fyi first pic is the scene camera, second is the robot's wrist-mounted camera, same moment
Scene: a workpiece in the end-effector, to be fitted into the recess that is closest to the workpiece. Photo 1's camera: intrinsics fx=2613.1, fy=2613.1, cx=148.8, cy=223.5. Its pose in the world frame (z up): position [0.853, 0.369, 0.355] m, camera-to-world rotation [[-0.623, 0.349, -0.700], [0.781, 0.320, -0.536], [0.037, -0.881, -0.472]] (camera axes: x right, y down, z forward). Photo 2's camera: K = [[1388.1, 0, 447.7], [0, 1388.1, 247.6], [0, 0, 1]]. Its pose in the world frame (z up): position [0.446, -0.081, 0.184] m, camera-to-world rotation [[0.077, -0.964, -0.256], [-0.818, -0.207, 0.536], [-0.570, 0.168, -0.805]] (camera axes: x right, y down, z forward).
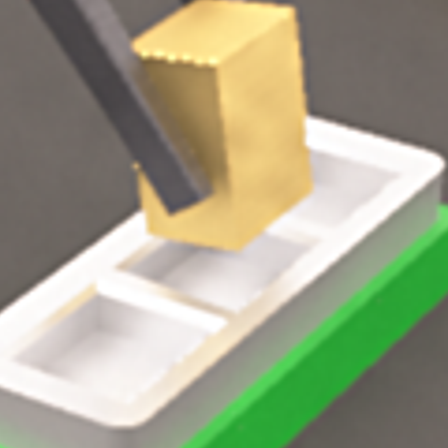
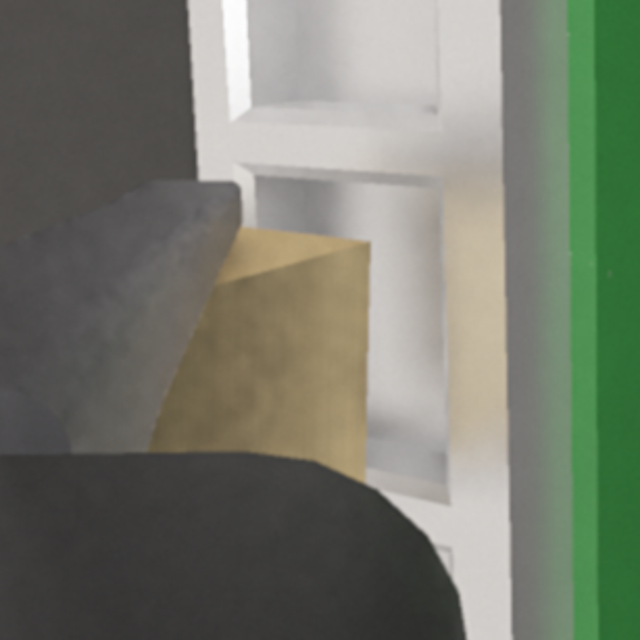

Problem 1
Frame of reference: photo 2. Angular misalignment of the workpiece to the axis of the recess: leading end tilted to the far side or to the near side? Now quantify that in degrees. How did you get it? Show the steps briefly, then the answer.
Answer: Leading end at [278, 361]
20 mm back along its center line: [189, 396]
If it were straight, that would be at [169, 399]
The difference has a component of 18.3 px to the near side
At about 5.56 px/mm, that's 18.3 / 5.56 = 3.3 mm
Its tail end leans asin(3.3 / 20) = 9° that way, so its leading end points to the far side
Answer: 9 deg to the far side
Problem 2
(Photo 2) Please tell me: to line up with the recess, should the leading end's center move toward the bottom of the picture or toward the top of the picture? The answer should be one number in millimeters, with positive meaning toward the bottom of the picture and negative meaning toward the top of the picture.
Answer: -1.5
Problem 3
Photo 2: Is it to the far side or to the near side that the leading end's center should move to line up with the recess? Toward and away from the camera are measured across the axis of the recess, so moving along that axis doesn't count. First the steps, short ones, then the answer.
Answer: Photo 2: leading end at [278, 361], recess at [338, 328]
Photo 1: leading end at [230, 213], recess at [218, 253]
Let g be the gap along the axis, d the offset away from photo 2's camera, and s the offset downward in photo 2
s ≈ 1.5 mm
In photo 2 it looks 9.0 mm out along the axis: 0.67 g + 0.75 d = 9.0
In photo 1 it looks 10.2 mm out along the axis: 0.88 g - 0.06 d + 0.48 s = 10.2
Solving: g = 10.9 mm, d = 2.2 mm
Answer: Near side
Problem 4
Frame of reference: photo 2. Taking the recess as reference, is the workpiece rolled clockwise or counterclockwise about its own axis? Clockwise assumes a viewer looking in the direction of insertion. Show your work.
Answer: Across its leading end, its midline runs from [277, 488] to [280, 230]
Matched to the recess, that would run from [281, 489] to [275, 230]
So it's rolled about 2° clockwise
Answer: Clockwise
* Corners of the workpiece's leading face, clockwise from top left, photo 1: [146, 235], [222, 177], [313, 192], [239, 252]
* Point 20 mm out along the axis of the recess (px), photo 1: [222, 183]
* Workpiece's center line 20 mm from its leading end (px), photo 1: [221, 140]
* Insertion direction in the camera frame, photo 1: [-0.04, 0.88, 0.47]
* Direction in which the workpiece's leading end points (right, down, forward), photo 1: [0.12, 0.90, 0.42]
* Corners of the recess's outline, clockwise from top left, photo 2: [244, 176], [430, 190], [439, 490], [258, 449]
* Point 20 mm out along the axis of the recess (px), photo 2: [239, 362]
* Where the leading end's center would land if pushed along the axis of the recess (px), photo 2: [330, 343]
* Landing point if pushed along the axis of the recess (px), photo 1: [228, 252]
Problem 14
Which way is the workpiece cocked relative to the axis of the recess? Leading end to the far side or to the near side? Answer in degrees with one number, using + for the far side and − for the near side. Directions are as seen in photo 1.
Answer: -2
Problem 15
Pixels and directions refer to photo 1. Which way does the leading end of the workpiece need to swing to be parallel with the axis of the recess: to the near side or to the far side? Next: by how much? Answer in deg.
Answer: 2 deg to the far side
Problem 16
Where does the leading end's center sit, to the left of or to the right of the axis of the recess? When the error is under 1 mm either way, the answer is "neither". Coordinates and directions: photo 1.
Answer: Right
